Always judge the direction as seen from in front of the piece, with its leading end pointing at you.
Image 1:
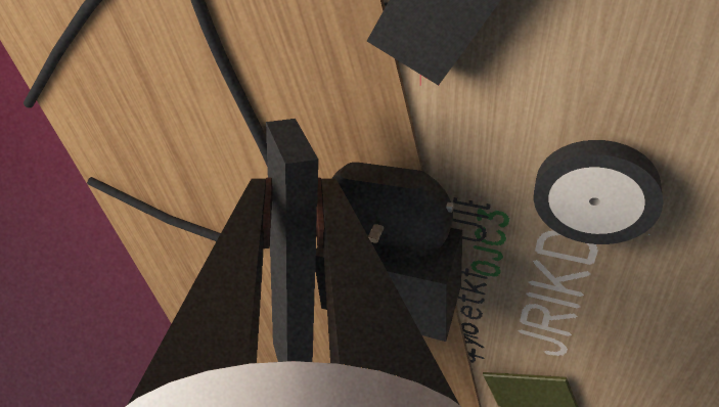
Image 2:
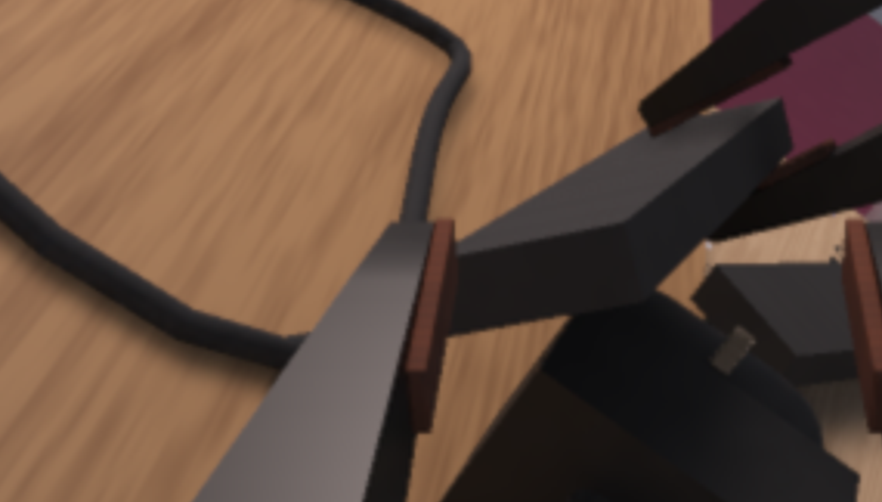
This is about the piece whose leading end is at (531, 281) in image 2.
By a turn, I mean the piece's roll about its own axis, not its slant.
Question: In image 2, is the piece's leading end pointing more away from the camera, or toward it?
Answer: Toward
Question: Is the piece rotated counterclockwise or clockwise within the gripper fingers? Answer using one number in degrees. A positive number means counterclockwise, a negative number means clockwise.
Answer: -14.6
